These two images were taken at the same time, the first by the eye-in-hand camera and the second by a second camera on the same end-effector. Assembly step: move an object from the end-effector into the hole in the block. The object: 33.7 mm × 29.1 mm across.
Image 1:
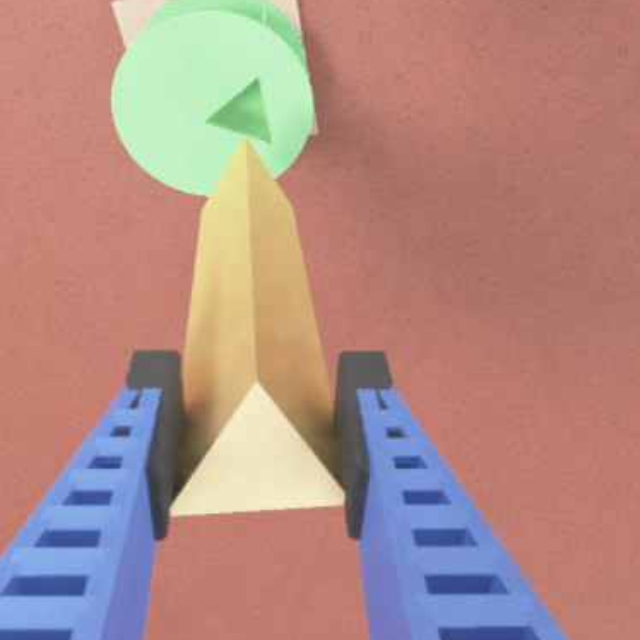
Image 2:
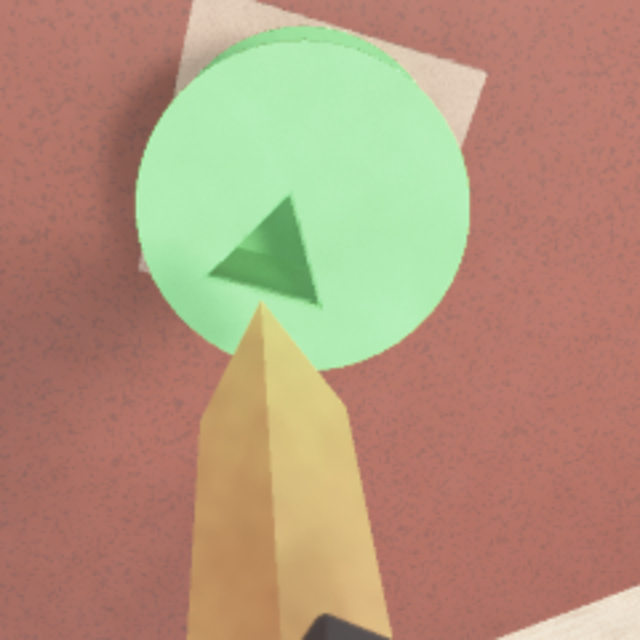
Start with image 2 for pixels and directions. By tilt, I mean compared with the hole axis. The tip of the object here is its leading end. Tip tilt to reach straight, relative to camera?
5° away from the camera.
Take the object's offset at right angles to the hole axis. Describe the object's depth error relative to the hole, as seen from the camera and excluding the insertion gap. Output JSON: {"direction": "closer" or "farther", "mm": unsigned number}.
{"direction": "farther", "mm": 4.2}
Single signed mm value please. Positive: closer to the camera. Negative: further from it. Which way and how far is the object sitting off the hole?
-4.2
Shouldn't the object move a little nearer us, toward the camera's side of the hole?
Yes
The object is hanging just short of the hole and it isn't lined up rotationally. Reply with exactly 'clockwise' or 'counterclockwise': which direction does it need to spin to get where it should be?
clockwise
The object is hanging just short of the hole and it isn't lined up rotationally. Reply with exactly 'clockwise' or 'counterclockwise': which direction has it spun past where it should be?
counterclockwise
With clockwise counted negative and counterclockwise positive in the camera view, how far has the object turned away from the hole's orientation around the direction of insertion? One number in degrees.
+20°
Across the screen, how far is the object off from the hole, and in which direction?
2.7 mm to the right
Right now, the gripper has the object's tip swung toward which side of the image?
Left
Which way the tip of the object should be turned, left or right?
It should be turned to the right.
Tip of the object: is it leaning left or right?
Left.
